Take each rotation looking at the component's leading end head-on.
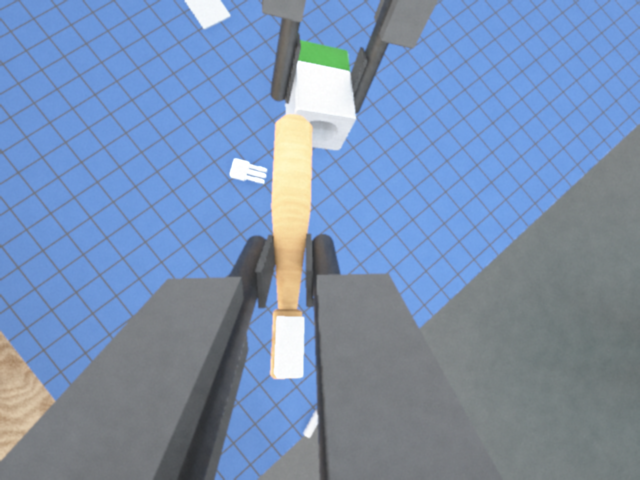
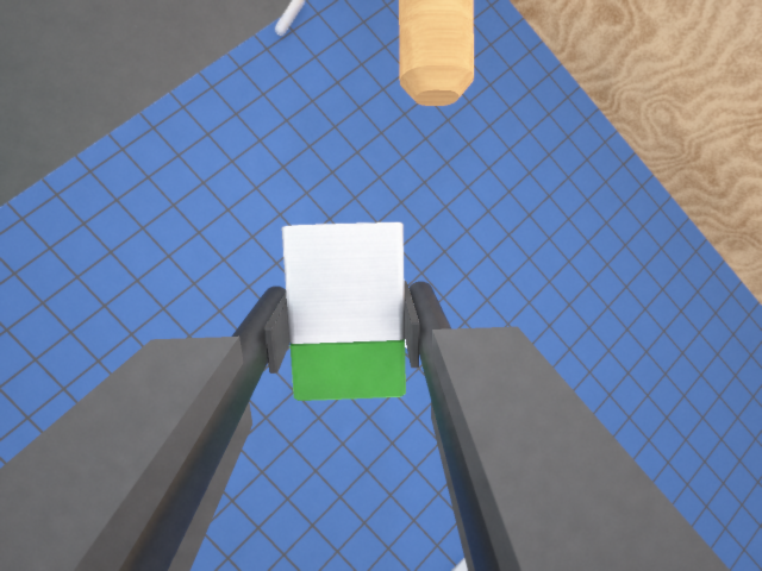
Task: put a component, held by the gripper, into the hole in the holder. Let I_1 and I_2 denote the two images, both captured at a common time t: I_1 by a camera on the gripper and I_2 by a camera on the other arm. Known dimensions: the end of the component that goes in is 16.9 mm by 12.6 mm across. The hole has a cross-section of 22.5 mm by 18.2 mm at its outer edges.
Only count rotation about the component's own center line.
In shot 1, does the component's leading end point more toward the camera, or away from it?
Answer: Away
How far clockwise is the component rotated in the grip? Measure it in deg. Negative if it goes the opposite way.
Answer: -13
